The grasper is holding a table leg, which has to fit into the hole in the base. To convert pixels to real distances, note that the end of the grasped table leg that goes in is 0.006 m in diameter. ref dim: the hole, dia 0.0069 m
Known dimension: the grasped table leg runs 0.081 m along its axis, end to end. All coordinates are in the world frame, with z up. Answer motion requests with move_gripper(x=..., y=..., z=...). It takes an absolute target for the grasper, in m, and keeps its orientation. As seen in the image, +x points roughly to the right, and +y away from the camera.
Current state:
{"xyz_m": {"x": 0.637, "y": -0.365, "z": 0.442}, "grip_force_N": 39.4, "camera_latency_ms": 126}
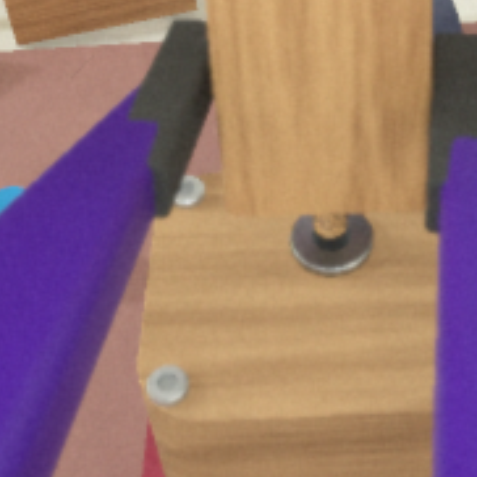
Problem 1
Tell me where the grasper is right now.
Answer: {"x": 0.637, "y": -0.365, "z": 0.442}
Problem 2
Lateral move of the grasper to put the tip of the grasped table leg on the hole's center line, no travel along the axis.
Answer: move_gripper(x=0.637, y=-0.365, z=0.442)
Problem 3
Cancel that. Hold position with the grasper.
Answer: move_gripper(x=0.637, y=-0.365, z=0.442)
